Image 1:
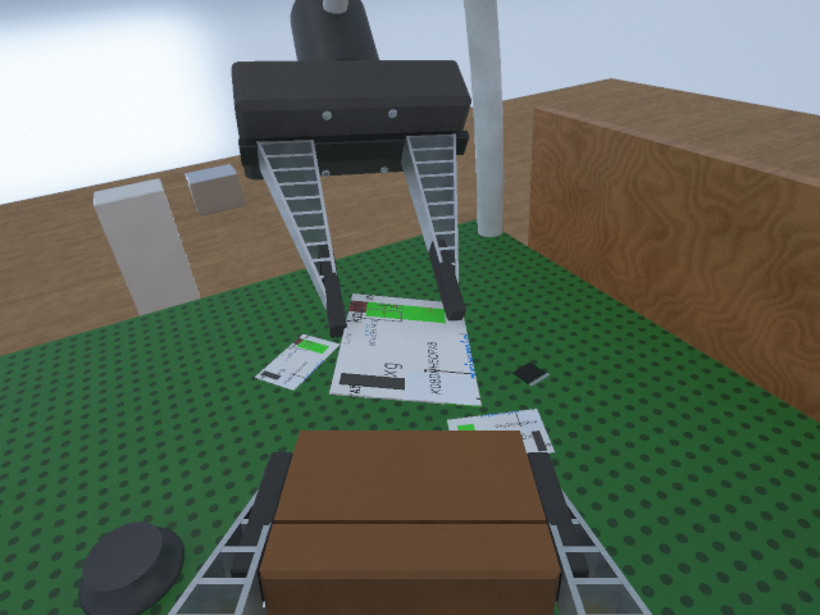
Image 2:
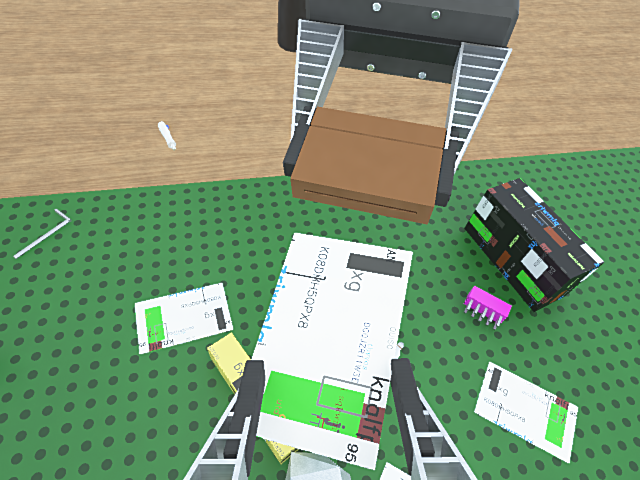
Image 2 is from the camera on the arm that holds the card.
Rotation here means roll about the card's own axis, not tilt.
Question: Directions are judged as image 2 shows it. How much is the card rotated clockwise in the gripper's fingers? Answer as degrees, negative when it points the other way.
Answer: -6
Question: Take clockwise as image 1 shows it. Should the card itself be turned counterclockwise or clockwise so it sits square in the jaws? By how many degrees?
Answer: 6° counterclockwise
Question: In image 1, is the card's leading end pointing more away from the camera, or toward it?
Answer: toward
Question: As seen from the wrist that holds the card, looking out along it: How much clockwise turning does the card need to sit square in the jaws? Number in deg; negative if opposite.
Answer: 6
